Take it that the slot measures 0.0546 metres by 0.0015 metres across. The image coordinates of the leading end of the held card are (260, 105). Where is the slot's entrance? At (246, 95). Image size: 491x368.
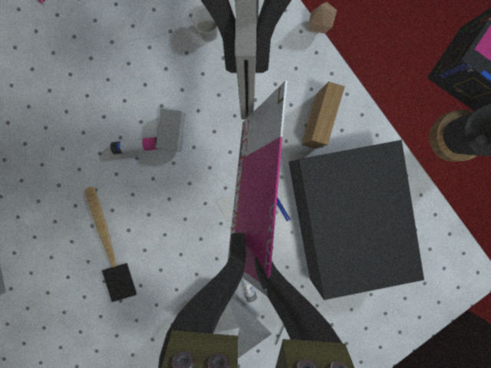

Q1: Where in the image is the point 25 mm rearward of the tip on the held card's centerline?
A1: (256, 152)
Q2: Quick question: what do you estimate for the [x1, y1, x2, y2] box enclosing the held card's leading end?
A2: [243, 81, 285, 121]
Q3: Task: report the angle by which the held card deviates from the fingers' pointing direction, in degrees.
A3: 60.4
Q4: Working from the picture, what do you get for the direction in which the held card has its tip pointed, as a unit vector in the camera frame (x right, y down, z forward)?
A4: [0.10, -0.99, 0.14]
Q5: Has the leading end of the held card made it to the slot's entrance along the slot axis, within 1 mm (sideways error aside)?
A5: Yes
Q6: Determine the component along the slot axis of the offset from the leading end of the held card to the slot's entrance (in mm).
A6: 1.0
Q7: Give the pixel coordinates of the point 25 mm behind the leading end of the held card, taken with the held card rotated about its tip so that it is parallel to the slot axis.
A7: (260, 152)
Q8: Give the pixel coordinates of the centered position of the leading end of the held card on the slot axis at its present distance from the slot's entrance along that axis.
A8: (246, 97)
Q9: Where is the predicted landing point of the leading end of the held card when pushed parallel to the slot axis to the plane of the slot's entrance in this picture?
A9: (260, 103)
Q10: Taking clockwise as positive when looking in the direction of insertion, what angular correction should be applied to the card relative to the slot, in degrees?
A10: -20.9°
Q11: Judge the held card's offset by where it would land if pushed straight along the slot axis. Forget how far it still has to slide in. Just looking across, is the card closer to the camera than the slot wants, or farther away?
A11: farther away
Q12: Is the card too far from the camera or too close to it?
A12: Too far from the camera, by 8.5 mm.
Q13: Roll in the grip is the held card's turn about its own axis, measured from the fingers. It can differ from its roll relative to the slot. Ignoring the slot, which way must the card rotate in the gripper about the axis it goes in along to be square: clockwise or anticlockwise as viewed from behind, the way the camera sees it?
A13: anticlockwise
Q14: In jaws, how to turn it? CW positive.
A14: -15.3°
